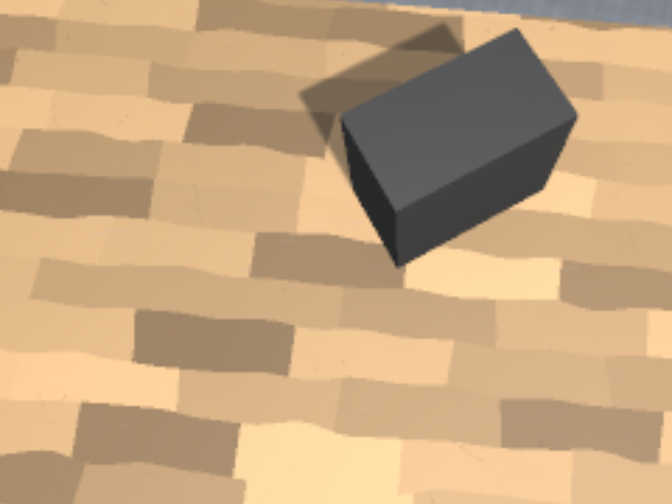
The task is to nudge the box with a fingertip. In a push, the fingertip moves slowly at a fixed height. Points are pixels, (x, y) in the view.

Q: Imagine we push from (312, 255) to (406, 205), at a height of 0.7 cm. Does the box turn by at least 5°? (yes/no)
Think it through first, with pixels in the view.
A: In the view, it goes mostly right.
The center of mass is at (453, 156). Projected to the push's height, it's at (449, 184).
The push's line passes through the center of mass.
Pushing right, through the center of mass, slides it with almost no turn.
Answer: no
